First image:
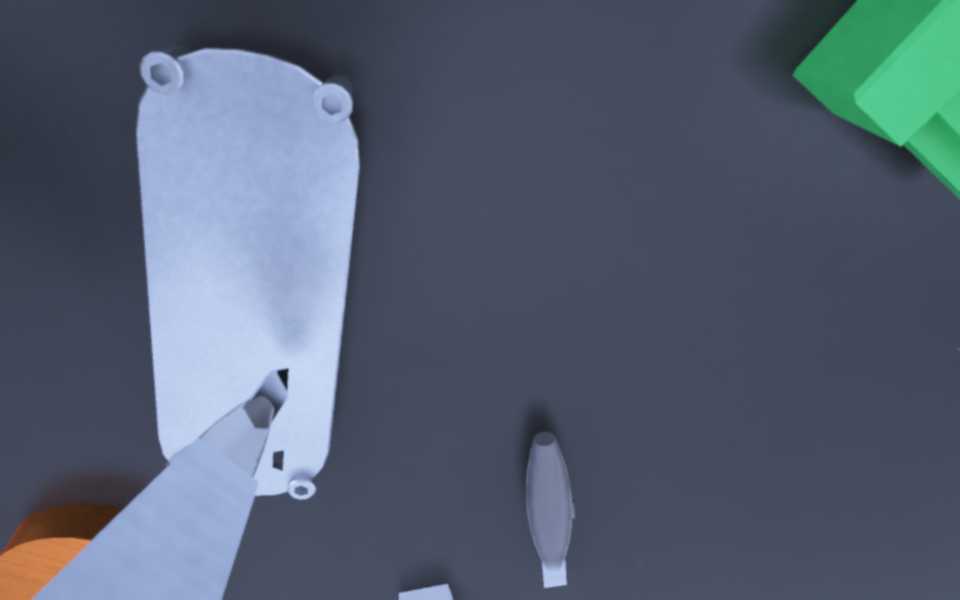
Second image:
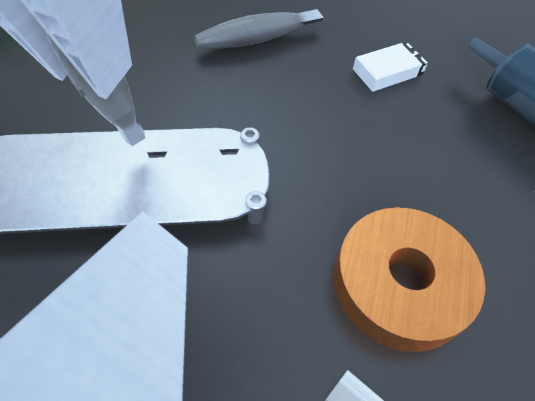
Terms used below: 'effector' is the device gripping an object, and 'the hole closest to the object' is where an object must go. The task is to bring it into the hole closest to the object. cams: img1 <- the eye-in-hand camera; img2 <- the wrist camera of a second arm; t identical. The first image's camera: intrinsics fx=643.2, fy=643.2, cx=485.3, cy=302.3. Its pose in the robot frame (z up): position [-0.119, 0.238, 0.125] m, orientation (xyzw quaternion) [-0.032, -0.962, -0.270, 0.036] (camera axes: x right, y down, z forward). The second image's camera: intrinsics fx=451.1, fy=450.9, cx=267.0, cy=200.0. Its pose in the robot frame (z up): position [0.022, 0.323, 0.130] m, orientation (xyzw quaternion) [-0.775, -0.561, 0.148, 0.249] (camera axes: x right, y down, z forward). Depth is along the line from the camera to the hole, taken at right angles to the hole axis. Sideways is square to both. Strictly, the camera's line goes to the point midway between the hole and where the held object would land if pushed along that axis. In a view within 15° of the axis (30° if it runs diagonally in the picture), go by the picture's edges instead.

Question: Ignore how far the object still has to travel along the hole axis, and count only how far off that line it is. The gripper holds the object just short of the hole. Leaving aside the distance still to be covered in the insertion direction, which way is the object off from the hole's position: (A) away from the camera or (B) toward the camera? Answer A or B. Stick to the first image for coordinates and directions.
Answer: B

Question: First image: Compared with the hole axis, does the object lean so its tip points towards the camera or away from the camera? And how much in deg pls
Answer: 5.3 deg away

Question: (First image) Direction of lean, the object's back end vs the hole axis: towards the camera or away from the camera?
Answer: Towards

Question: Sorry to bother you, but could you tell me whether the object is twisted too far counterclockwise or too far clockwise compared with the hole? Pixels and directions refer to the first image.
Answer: Counterclockwise

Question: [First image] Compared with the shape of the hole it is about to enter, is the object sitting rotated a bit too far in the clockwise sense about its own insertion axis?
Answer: No

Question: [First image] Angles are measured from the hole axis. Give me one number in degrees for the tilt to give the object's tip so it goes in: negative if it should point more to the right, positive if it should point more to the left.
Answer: +10.3°

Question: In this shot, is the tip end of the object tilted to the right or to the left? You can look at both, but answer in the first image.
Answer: It's tilted to the right.

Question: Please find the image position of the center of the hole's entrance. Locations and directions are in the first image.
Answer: [282, 379]

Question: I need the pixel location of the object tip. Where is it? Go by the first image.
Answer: [276, 383]

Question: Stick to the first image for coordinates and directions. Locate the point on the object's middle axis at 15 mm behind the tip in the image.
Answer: [248, 424]

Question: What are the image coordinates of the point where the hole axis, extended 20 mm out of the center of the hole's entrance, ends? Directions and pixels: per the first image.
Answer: [263, 444]

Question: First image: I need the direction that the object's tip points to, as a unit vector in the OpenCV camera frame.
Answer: [0.05, -0.38, 0.92]

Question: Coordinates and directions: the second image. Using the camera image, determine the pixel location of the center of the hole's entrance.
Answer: [157, 154]

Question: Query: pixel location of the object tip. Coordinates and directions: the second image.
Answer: [137, 139]

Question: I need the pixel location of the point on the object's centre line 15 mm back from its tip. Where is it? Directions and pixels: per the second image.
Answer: [121, 113]

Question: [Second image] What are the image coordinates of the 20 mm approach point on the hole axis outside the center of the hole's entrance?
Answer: [146, 112]

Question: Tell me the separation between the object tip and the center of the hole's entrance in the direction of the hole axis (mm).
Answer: 7.7

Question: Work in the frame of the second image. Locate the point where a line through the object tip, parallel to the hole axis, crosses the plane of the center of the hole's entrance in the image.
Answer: [141, 155]

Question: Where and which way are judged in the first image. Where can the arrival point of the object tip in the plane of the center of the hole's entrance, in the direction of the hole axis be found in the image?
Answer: [283, 361]
